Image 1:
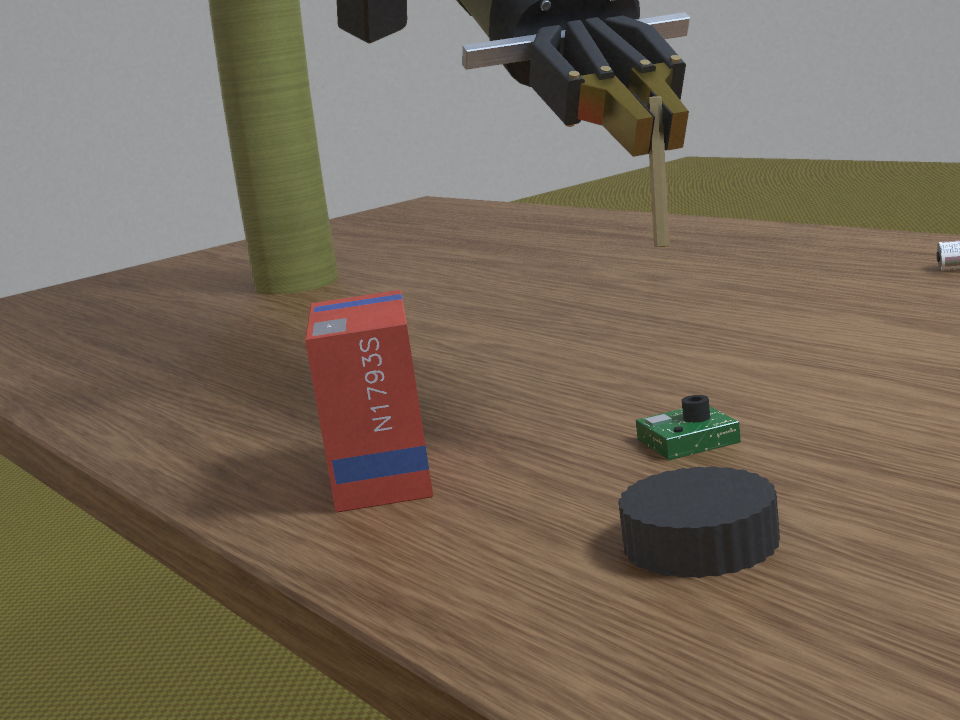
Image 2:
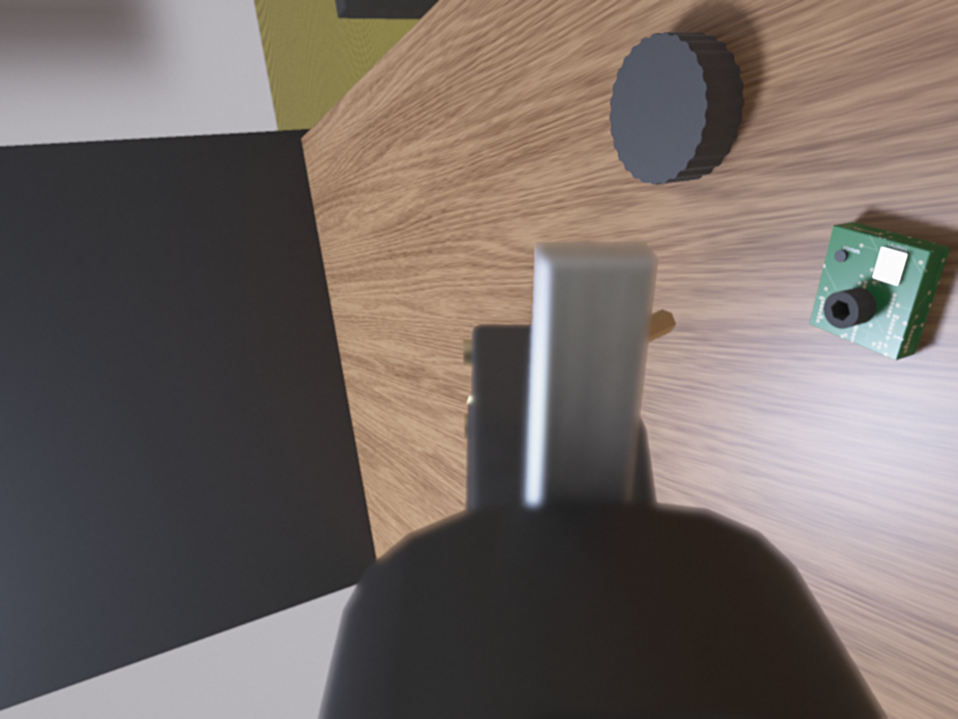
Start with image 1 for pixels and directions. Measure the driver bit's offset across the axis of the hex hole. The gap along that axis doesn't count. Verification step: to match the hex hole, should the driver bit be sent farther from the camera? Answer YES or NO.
YES

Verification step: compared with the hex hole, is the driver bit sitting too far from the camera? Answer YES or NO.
NO

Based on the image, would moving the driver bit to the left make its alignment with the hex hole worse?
Yes

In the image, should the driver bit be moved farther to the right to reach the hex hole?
Yes

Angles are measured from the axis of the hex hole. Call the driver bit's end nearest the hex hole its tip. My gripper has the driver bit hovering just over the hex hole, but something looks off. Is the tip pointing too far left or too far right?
Too far left.

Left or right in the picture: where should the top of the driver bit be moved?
Left

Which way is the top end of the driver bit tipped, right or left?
It's tipped right.

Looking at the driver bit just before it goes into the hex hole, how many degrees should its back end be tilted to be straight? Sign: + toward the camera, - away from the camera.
+9.0°
